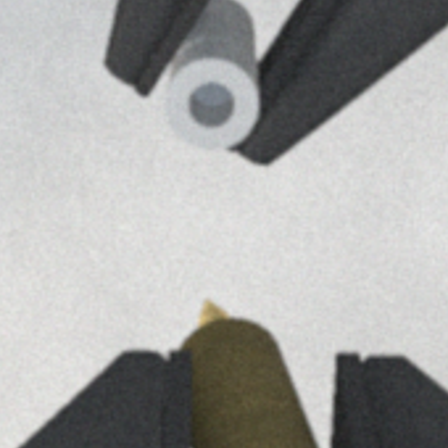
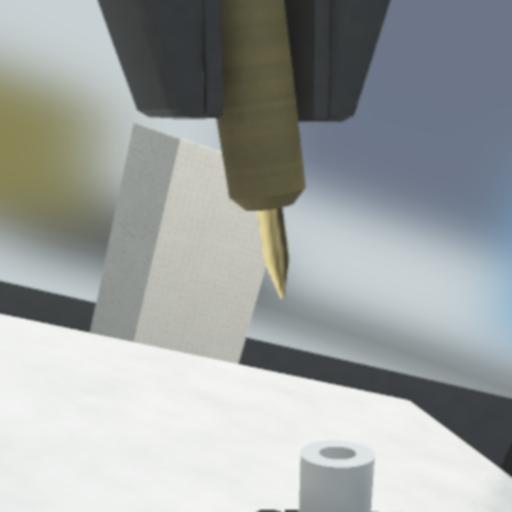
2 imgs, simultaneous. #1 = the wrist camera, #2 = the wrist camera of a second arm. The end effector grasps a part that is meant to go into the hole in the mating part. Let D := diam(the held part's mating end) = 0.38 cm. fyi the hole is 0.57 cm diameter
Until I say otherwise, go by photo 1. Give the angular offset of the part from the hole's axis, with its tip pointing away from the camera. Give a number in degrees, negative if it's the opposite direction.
-1
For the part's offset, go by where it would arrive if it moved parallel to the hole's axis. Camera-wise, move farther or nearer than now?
Nearer
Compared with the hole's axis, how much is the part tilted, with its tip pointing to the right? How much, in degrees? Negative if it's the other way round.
-9
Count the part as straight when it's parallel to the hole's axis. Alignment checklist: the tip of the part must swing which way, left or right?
right
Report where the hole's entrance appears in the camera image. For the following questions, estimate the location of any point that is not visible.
[211, 105]
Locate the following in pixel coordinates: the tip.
[207, 300]
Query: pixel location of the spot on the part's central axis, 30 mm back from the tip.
[252, 441]
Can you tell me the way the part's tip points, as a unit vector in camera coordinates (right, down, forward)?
[-0.14, -0.46, 0.87]
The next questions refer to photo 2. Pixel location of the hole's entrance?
[337, 452]
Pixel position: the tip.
[282, 298]
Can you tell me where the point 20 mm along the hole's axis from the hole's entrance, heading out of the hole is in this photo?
[344, 317]
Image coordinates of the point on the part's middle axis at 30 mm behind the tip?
[251, 78]
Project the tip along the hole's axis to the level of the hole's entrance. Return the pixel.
[280, 420]
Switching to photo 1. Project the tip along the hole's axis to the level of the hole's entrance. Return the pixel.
[210, 235]
